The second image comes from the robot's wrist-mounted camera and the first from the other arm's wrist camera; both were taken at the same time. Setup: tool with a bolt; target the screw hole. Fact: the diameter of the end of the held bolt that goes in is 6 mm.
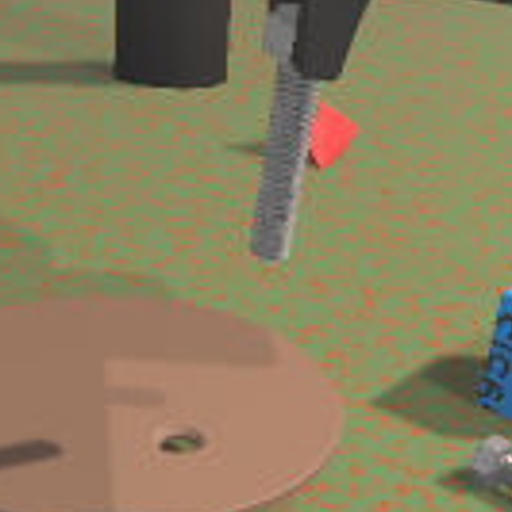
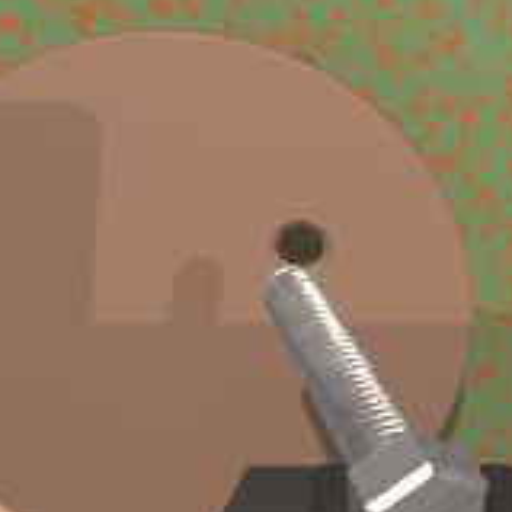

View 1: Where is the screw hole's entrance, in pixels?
(178, 439)
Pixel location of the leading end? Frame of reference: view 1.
(269, 250)
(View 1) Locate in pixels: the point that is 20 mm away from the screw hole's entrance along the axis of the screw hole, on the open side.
(184, 329)
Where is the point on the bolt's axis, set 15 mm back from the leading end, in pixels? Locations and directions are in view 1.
(283, 169)
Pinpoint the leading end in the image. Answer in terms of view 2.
(290, 290)
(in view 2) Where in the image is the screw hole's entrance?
(300, 250)
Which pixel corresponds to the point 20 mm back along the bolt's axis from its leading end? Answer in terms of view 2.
(348, 391)
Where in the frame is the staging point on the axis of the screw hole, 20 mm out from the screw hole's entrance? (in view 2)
(292, 325)
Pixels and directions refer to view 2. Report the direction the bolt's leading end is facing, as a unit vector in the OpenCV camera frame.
[-0.30, -0.29, 0.91]
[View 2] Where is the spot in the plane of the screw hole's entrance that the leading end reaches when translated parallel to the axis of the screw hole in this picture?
(303, 168)
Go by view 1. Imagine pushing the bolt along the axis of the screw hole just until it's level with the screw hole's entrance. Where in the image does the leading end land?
(250, 441)
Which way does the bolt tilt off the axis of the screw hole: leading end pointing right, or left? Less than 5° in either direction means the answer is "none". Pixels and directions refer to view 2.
Left
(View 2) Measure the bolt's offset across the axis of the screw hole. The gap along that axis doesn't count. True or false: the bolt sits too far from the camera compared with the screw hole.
False
